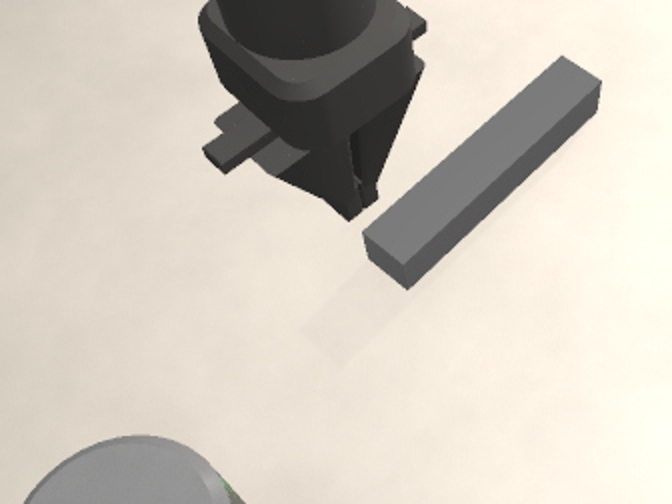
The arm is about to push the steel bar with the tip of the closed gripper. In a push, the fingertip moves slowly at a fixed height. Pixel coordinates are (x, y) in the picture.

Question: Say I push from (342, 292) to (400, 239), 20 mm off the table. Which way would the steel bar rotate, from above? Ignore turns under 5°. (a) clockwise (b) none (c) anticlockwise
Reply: b
